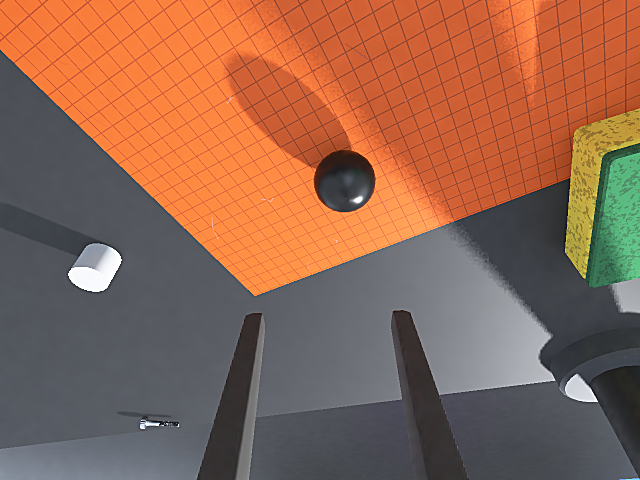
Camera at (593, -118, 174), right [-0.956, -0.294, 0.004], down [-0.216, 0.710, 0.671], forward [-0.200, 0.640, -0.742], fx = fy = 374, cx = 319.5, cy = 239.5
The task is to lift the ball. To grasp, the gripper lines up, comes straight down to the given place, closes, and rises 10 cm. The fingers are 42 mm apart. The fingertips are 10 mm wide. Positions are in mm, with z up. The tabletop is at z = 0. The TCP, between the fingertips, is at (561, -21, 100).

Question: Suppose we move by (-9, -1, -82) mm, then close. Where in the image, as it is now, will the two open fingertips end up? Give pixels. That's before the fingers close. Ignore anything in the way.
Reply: (301, 184) and (386, 182)

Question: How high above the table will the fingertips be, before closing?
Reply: 18 mm

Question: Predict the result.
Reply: It's held firmly, and lifts cleanly.
